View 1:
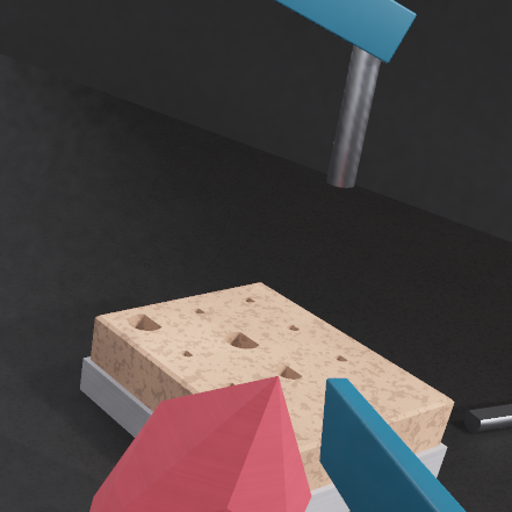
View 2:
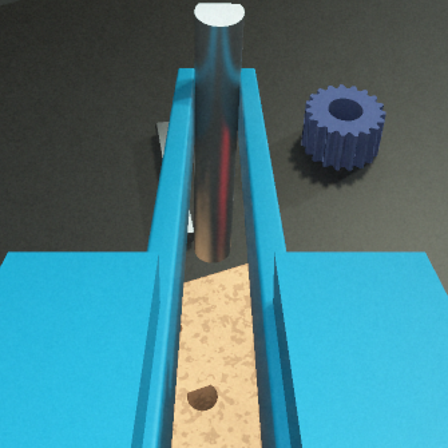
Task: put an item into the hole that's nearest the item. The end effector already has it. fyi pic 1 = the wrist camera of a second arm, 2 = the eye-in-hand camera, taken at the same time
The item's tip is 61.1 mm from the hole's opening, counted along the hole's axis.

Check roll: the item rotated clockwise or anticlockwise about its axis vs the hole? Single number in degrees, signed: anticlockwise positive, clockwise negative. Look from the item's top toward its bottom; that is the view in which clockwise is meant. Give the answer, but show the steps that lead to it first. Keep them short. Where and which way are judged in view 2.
Across its bottom, its midline runs from [194, 247] to [230, 247]
Matched to the hole, that would run from [195, 252] to [229, 242]
So it's rolled about 21° clockwise
=> -21
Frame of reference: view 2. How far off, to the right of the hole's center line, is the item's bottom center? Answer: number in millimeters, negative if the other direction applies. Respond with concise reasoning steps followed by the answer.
Bottom at [212, 247], hole at [202, 396]
Gap along the axis ≈ 61.1 mm
Pushed straight in, it lands at [209, 392]
Its miss has a component of 7.3 px to the right
Scale that way ≈ 3.71 px/mm
Offset = 7.3 / 3.71 = 2.0 mm
=> 2.0
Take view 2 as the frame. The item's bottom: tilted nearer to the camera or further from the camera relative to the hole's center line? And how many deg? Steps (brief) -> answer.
Bottom at [212, 247]
50 mm back along its center line: [217, 70]
If it were straight, that would be at [215, 63]
The difference has a component of 7.1 px nearer to the camera
At about 3.49 px/mm, that's 7.1 / 3.49 = 2.0 mm
Its top leans asin(2.0 / 50) = 2° that way, so its bottom points further from the camera
=> 2° further
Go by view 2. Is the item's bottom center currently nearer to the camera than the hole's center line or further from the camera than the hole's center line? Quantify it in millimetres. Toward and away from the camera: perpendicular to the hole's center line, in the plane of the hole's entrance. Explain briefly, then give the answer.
View 2: bottom at [212, 247], hole at [202, 396]
View 1: bottom at [341, 182], hole at [289, 372]
Let g be the gap along the axis, d the offset away from view 2's camera, and s the offset to the right in view 2
s ≈ 2.0 mm
In view 2 it looks 30.3 mm out along the axis: 0.48 g + 0.88 d - 0.01 s = 30.3
In view 1 it looks 53.5 mm out along the axis: 0.89 g + 0.21 d - 0.41 s = 53.5
Solving: g = 60.7 mm, d = 1.3 mm
=> 1.3 mm further
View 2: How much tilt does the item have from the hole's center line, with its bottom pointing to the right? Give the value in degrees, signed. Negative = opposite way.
0
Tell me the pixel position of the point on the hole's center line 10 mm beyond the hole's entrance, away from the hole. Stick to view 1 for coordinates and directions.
[296, 344]
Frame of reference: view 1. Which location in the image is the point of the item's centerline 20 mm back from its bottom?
[356, 108]
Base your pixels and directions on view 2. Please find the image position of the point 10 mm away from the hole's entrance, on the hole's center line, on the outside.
[202, 376]
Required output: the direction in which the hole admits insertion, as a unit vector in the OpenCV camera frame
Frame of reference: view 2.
[-0.02, 0.76, 0.66]
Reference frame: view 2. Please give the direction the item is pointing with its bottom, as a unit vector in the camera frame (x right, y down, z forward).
[-0.02, 0.73, 0.69]
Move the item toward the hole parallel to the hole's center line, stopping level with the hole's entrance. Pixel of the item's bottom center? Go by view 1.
[294, 375]
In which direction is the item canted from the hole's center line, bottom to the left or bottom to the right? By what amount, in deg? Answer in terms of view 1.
2° right
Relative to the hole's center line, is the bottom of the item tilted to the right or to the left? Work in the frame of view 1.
Right
